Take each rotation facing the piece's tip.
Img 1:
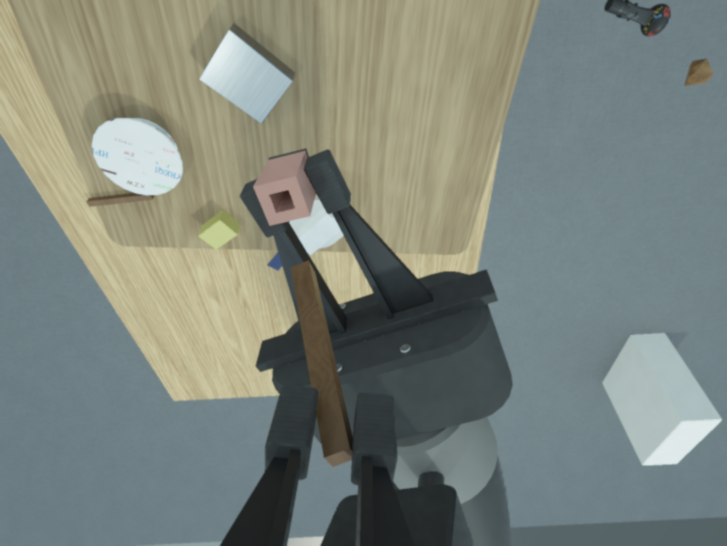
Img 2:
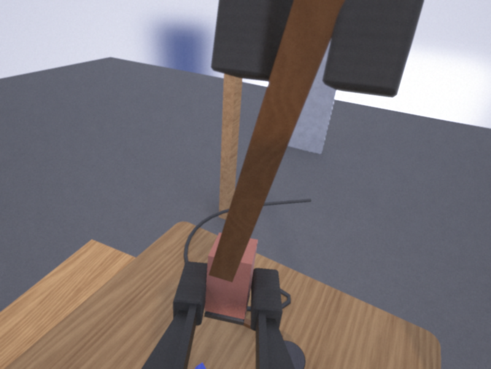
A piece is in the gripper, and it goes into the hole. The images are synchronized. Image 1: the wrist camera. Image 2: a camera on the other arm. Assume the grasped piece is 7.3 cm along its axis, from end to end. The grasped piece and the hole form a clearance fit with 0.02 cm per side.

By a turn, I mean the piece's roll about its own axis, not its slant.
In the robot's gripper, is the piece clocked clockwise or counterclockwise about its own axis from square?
Clockwise
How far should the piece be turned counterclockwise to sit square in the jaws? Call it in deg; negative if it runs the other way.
21.9
